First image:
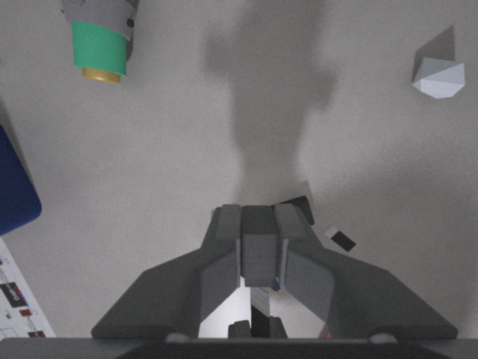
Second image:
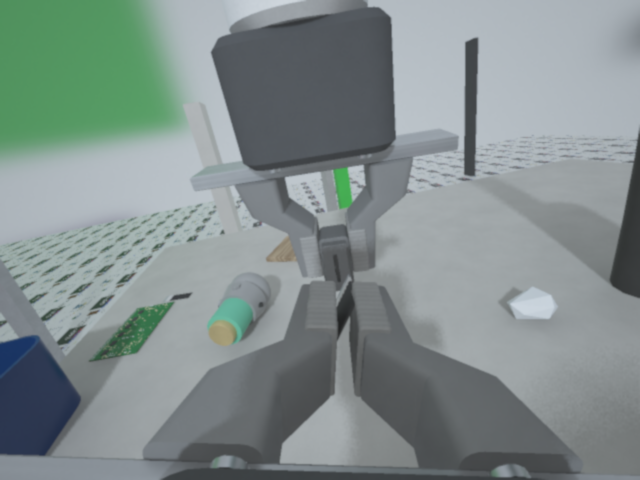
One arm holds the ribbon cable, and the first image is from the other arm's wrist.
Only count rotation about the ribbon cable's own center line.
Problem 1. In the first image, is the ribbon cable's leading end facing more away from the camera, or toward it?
Toward
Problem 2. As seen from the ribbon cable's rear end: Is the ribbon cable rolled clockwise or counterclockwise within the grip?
Clockwise
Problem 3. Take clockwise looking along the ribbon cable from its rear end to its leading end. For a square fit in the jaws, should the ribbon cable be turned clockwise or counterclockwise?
Counterclockwise
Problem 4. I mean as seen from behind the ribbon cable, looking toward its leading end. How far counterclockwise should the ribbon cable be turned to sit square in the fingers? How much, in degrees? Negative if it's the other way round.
+24
